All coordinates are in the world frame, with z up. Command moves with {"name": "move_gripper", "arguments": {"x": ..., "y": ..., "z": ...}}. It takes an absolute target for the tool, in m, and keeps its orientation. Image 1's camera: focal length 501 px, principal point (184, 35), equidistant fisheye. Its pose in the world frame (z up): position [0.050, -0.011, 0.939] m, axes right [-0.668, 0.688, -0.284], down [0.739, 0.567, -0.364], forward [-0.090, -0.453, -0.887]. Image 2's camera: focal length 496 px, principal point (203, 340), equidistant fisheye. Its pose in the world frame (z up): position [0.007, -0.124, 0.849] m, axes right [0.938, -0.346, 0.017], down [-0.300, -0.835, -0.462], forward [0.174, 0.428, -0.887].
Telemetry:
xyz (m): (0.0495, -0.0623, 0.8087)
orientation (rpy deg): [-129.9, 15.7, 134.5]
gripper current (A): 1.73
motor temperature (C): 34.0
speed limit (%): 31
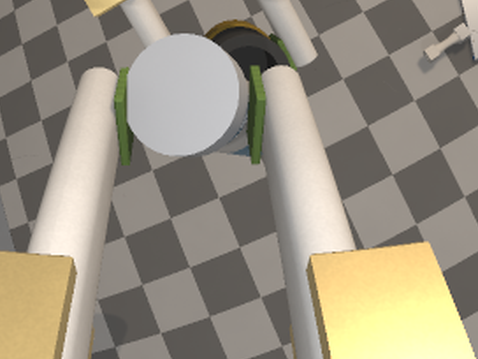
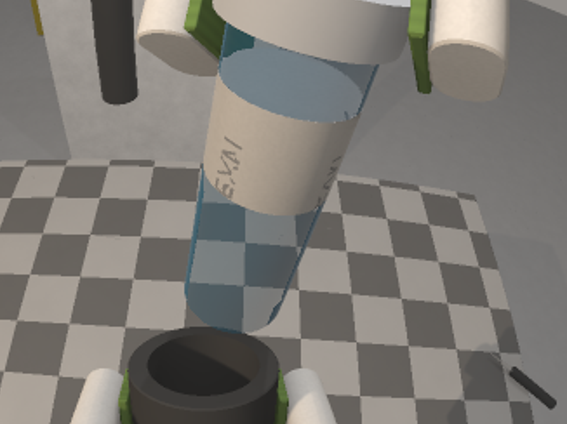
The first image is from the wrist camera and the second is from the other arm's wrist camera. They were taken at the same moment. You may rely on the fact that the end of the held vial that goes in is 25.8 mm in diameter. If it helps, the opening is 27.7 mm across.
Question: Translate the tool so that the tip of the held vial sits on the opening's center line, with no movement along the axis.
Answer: {"name": "move_gripper", "arguments": {"x": 0.0376, "y": -0.0719, "z": 0.8168}}
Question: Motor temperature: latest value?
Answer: 34.0 C
